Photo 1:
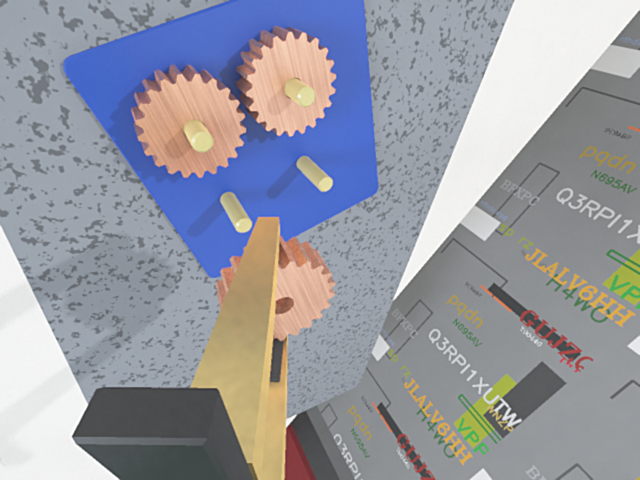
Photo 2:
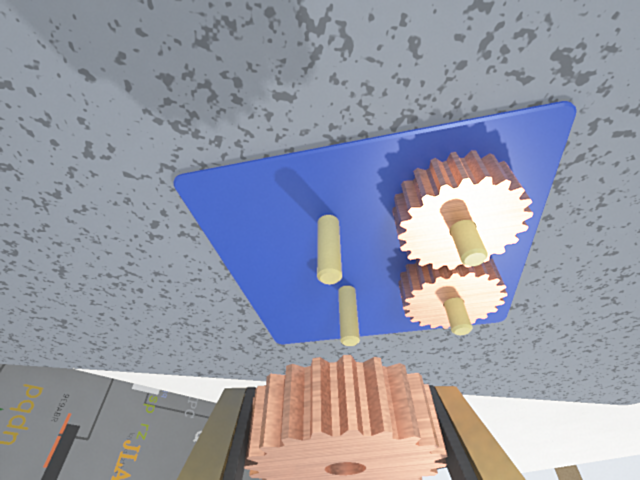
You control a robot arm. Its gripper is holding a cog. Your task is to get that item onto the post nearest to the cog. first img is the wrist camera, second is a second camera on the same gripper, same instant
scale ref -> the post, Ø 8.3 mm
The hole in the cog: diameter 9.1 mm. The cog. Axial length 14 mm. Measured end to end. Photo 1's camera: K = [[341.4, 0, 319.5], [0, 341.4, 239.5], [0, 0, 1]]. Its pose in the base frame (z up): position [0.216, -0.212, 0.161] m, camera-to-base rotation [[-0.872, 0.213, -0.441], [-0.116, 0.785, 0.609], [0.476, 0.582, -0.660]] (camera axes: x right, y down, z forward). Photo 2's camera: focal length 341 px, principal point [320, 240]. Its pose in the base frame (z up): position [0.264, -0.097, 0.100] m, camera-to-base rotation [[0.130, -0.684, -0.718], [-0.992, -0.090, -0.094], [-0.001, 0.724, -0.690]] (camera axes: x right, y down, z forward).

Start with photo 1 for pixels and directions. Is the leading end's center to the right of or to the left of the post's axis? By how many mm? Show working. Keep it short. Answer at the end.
Leading end at [271, 279], post at [244, 226]
Gap along the axis ≈ 39.8 mm
Pushed straight on, it lands at [239, 224]
Its miss has a component of 3.1 px to the left
Scale that way ≈ 2.11 px/mm
Offset = 3.1 / 2.11 = 1.5 mm
=> left, 1.5 mm
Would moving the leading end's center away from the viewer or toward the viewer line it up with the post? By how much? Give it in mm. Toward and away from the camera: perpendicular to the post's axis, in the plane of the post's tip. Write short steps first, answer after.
Photo 1: leading end at [271, 279], post at [244, 226]
Photo 2: leading end at [341, 401], post at [329, 278]
Let g be the gap along the axis, d the offset away from photo 1's camera, and s the offset to the right in photo 1
s ≈ -1.5 mm
In photo 1 it looks 23.5 mm out along the axis: 0.64 g + 0.77 d + 0.01 s = 23.5
In photo 2 it looks 2.2 mm across the axis (right is positive): -0.97 d + 0.23 s = 2.2
Solving: g = 39.9 mm, d = -2.6 mm
=> away, 2.6 mm
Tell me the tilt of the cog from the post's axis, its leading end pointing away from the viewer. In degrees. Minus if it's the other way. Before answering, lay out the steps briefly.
If it were straight, the cog would be seen about 50° from end-on
It's seen about 48° from end-on
Its tail end leans 50 - 48 = 2° toward the viewer, so its leading end points away from the viewer
=> 2
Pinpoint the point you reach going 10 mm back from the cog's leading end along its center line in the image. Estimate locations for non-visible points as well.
[279, 297]
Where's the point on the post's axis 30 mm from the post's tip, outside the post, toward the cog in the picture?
[267, 265]
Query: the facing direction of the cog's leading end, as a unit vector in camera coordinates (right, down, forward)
[-0.39, -0.60, 0.70]
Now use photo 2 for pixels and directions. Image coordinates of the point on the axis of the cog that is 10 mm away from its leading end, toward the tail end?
[344, 446]
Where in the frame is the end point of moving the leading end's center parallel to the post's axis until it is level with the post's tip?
[336, 274]
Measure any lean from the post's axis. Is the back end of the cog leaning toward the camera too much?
Yes
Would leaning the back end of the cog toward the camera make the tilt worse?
Yes
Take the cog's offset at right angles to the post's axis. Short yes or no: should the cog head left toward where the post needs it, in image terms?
Yes
